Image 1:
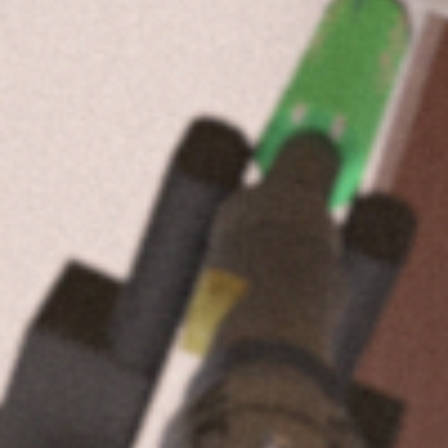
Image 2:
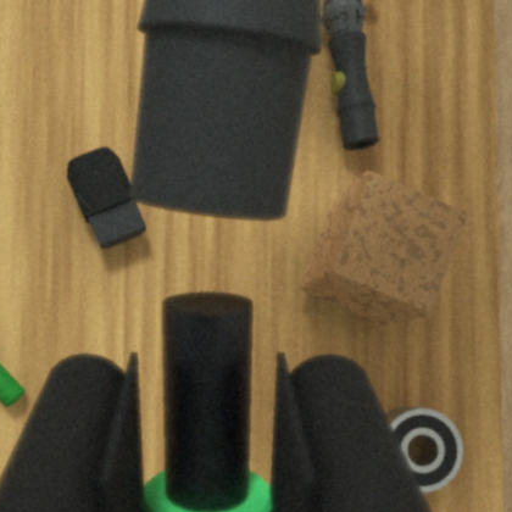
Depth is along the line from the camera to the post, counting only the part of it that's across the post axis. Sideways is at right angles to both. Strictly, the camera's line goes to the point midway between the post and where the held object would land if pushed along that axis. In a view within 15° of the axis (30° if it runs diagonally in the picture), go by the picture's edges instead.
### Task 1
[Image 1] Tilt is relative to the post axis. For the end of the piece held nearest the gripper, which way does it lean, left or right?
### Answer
right
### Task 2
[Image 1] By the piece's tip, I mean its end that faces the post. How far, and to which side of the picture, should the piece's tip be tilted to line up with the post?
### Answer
7° to the right
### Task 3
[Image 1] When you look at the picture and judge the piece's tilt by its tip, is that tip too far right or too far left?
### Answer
The tip is too far left.
